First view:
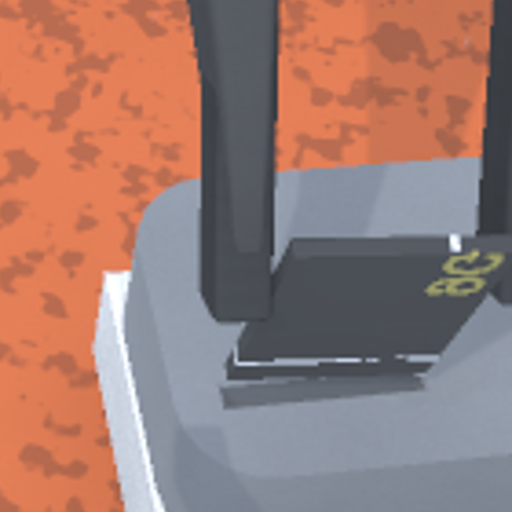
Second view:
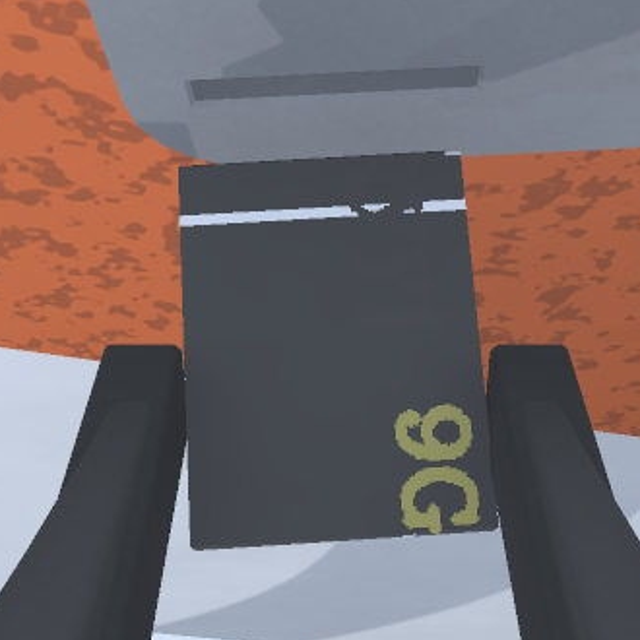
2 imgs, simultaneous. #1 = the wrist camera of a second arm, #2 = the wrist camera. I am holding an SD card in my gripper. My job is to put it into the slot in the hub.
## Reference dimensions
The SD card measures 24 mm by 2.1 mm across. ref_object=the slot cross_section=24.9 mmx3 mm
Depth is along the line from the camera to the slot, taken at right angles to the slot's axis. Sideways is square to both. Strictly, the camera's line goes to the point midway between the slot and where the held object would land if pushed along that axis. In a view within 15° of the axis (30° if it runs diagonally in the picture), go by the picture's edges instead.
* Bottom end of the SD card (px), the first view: (325, 369)
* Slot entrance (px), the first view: (324, 386)
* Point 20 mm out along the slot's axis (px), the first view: (358, 289)
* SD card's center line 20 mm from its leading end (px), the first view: (374, 296)
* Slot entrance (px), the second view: (334, 86)
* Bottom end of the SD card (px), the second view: (319, 161)
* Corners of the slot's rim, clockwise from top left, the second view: (189, 83), (480, 68), (477, 90), (195, 104)
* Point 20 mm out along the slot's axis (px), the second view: (341, 292)
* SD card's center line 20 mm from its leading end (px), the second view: (334, 390)
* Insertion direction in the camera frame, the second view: [-0.03, -0.90, 0.43]
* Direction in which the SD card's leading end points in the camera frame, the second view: [-0.07, -0.96, 0.26]
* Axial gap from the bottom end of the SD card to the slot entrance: 0.65 cm
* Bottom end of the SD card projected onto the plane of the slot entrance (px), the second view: (317, 99)
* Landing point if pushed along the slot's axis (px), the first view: (315, 399)
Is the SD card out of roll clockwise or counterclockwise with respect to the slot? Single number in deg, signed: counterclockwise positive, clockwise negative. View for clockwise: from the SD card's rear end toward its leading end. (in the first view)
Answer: -3
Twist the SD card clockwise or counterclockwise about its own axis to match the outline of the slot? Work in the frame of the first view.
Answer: Counterclockwise
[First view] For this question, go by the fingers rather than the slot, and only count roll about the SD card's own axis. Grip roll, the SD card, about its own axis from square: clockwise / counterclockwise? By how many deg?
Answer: 1° clockwise
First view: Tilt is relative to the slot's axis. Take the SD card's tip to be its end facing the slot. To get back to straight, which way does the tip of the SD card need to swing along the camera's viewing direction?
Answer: Toward the camera
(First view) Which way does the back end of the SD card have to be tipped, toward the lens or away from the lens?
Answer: Away from the lens
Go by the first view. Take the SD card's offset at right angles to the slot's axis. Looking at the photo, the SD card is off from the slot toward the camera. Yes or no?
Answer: Yes
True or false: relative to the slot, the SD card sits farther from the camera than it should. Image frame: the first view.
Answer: False
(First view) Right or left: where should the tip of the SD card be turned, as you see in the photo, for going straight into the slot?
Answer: right
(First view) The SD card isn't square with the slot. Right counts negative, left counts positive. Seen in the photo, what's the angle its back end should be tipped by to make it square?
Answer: 7°
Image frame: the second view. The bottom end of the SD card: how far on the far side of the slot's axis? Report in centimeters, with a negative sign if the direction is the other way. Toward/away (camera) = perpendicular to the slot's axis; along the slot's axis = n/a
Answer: 0.18
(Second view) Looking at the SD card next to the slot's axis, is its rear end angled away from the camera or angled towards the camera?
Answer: Away
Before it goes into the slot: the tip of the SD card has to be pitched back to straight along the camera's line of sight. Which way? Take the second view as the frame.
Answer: Away from the lens
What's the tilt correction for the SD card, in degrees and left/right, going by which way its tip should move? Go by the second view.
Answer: 2° right
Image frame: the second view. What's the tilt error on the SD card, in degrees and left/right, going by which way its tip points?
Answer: 2° left
